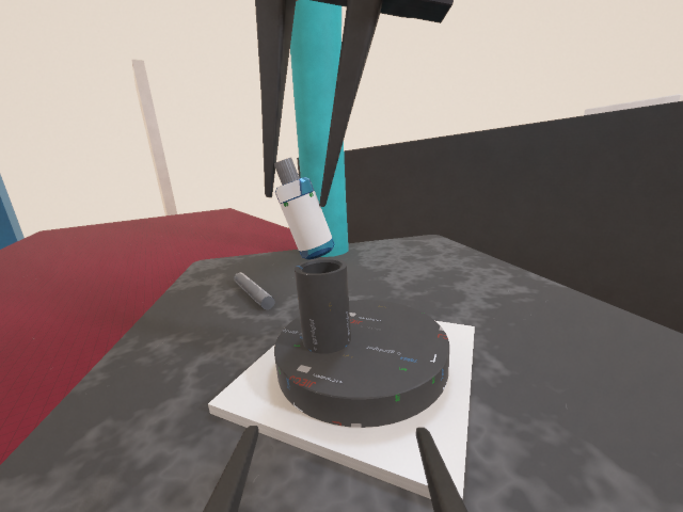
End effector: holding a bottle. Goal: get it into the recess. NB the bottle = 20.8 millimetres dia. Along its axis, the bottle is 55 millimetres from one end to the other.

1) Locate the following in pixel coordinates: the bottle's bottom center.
[319, 253]
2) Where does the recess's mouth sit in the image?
[320, 266]
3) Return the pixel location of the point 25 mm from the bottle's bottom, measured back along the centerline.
[303, 213]
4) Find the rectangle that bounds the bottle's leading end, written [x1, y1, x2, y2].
[306, 247, 332, 259]
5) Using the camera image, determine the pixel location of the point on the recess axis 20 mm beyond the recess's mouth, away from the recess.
[317, 233]
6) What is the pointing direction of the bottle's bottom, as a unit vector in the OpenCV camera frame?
[0.34, 0.90, 0.27]
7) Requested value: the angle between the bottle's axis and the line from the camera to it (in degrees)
76.4
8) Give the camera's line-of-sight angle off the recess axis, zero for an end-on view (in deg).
71.9
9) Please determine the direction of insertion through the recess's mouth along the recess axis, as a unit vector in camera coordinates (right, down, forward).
[0.06, 0.96, 0.28]
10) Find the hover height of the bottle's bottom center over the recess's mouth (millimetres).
8.5
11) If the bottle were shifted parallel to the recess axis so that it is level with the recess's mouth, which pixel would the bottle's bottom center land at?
[320, 267]
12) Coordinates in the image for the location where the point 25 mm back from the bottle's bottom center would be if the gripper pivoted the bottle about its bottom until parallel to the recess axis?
[315, 211]
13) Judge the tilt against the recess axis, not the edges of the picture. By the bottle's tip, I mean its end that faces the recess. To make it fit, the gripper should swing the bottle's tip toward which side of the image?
Left
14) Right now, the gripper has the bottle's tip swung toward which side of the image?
Right
